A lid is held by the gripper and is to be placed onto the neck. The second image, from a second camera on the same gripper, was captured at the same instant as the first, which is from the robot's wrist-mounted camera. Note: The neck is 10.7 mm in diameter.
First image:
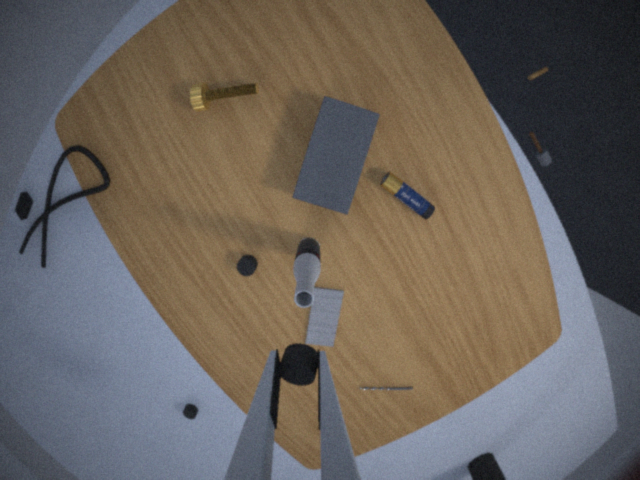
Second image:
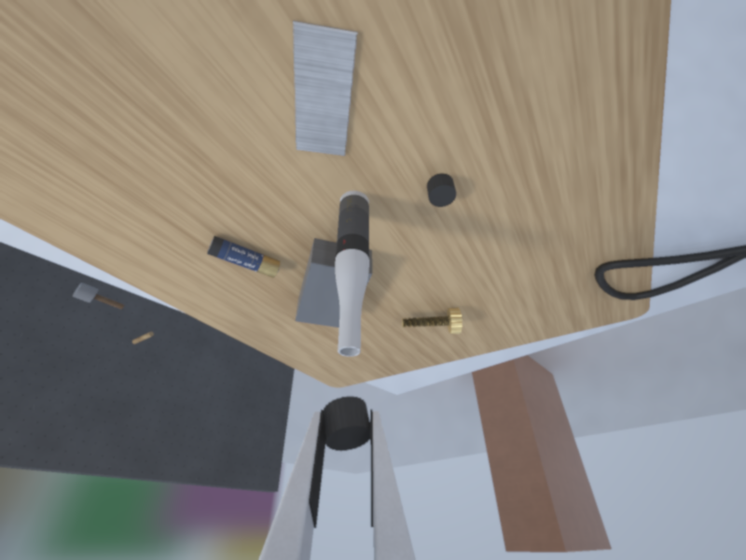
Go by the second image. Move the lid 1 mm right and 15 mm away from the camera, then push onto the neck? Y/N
No. Tilt the lid's rear end 10° left and 15° away from the camera, pivoting on its leading end. Then make that move, and guide it straight on.
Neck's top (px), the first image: [303, 299]
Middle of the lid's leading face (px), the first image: [302, 355]
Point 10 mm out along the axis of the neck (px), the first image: [303, 307]
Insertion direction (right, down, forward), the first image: [-0.01, -0.23, 0.97]
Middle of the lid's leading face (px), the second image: [344, 409]
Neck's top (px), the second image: [349, 351]
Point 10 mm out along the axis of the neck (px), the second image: [348, 372]
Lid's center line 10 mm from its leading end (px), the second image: [348, 434]
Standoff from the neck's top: 31 mm
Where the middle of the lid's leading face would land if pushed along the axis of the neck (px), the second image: [347, 336]
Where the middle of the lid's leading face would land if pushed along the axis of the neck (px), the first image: [304, 323]
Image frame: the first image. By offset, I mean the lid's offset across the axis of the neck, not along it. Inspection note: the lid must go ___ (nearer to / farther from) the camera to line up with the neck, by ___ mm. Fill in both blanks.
Nearer to, 15 mm
